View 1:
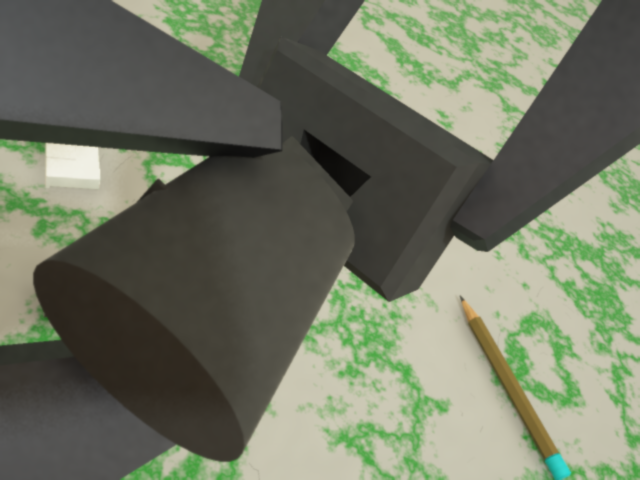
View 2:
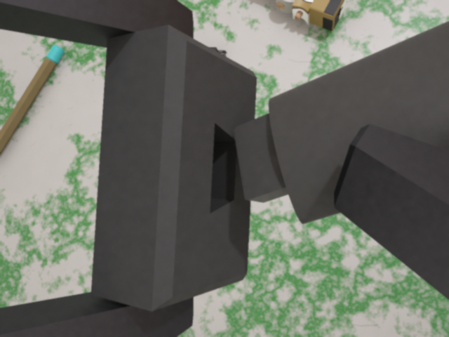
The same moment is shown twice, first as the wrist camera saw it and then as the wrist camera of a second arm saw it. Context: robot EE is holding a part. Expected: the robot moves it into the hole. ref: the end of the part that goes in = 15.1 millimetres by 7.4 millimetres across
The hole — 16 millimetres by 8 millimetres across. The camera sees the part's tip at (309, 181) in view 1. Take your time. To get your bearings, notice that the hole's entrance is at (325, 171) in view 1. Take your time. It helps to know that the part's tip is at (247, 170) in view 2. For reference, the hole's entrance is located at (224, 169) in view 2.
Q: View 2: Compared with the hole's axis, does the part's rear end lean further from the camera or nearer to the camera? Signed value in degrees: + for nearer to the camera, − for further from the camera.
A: -9
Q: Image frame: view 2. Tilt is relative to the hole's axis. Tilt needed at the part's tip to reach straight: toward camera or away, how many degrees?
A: Away, 9°
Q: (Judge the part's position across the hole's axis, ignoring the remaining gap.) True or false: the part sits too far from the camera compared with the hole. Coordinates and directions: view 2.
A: True
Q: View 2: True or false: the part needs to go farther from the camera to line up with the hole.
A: False
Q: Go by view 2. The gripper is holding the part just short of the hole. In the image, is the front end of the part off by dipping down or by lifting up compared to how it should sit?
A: down
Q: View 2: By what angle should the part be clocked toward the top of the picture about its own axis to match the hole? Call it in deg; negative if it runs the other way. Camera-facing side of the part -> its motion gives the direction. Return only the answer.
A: -20
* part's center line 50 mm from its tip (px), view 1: (161, 340)
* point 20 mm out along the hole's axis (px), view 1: (257, 169)
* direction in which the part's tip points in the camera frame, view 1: [0.27, -0.40, 0.88]
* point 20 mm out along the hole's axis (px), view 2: (331, 172)
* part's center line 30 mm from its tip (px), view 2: (418, 107)
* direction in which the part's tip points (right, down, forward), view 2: [-0.87, 0.33, 0.36]
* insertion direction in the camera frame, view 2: [-0.85, -0.02, 0.53]
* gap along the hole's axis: 3.7 mm
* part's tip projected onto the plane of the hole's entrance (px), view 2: (230, 170)
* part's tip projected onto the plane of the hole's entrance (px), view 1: (320, 181)
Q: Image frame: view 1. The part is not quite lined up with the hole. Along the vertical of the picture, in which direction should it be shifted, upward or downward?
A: Upward
